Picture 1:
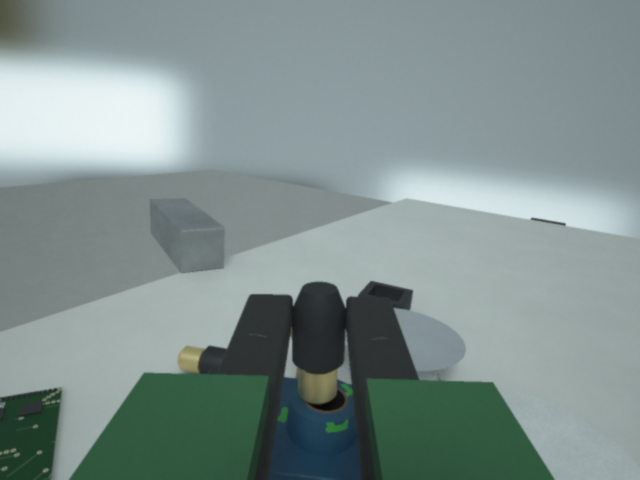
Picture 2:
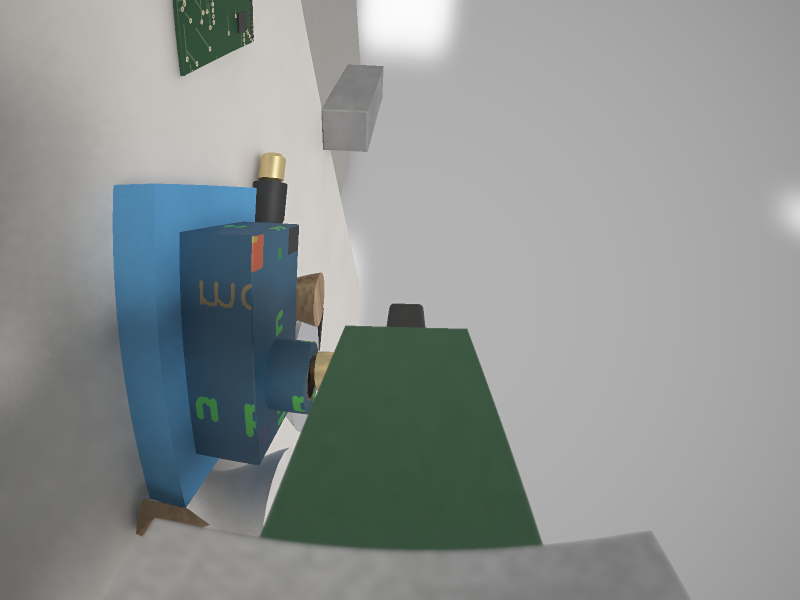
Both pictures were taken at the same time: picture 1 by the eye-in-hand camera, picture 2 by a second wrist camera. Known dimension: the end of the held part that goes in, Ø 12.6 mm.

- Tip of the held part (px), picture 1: [317, 395]
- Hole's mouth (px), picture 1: [325, 397]
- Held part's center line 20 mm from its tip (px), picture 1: [318, 340]
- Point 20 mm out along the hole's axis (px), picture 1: [330, 343]
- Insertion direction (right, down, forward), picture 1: [-0.08, 0.96, 0.28]
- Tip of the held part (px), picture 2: [312, 370]
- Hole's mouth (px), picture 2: [311, 378]
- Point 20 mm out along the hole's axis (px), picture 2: [373, 384]
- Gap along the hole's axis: 0.4 mm
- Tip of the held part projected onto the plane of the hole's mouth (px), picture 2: [311, 370]
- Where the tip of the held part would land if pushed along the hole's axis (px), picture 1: [317, 397]

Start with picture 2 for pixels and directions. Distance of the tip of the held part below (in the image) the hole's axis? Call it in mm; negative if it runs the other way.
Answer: -2.4

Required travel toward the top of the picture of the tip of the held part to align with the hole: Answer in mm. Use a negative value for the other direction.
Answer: -2.4

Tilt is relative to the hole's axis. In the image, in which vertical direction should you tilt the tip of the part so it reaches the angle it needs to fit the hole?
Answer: Up

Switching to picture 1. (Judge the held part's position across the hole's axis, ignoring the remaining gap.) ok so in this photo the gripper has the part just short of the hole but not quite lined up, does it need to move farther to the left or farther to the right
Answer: farther to the right
